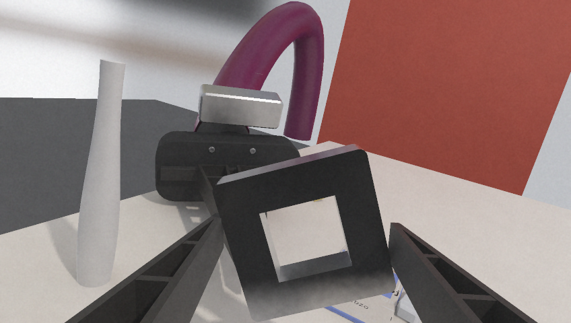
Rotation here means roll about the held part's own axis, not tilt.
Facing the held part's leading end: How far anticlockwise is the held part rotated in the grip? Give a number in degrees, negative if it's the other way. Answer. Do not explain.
-17
